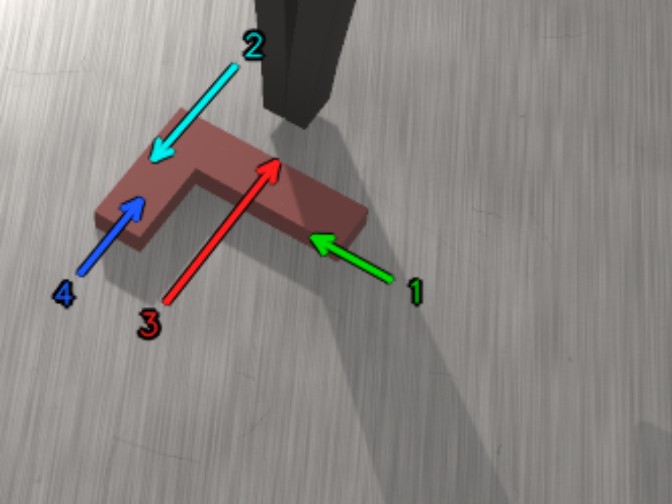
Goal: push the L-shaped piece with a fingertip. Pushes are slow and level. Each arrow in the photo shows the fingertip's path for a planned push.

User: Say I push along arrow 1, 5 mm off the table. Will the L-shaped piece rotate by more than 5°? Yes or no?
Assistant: No
